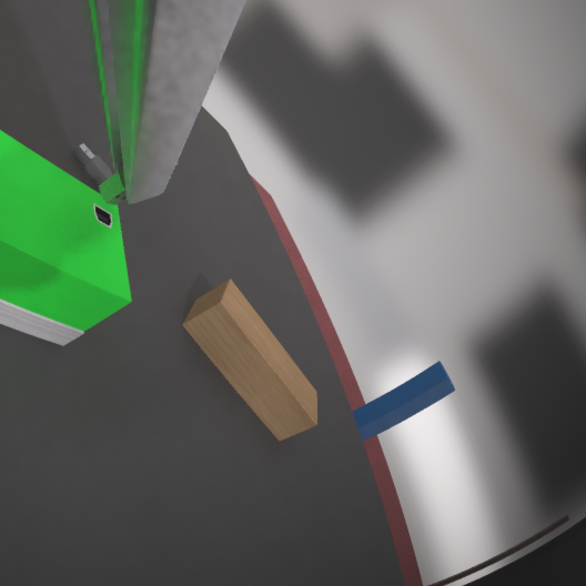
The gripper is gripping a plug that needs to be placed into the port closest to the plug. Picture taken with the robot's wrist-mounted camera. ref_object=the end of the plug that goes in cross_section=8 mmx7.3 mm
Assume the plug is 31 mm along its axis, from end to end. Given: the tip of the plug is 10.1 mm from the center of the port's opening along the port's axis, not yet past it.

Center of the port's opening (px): [103, 216]
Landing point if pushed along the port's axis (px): [90, 211]
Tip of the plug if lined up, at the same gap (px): [120, 202]

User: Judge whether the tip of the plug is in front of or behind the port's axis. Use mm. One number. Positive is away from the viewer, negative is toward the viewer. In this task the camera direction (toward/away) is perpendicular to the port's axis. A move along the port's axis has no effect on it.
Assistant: -4.8

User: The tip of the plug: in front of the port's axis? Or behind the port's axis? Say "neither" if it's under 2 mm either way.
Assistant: In front

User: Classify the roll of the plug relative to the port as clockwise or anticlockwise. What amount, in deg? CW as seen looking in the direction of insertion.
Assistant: 21° anticlockwise

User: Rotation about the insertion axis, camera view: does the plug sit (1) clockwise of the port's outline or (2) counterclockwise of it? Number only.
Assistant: 2

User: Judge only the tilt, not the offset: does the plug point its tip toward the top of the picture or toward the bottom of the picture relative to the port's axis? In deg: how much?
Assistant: 5° up
